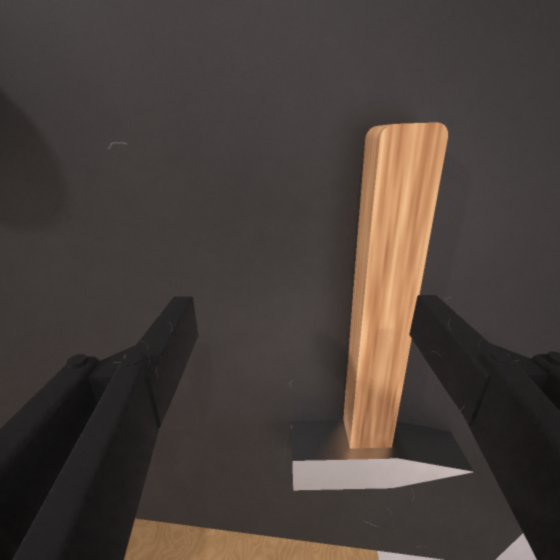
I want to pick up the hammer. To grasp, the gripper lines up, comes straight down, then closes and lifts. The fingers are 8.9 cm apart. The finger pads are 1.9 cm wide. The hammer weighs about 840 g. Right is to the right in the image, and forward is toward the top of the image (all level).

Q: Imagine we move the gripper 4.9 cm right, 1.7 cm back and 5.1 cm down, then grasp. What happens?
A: It swings in the fingers, since they grip too far from its center of mass.
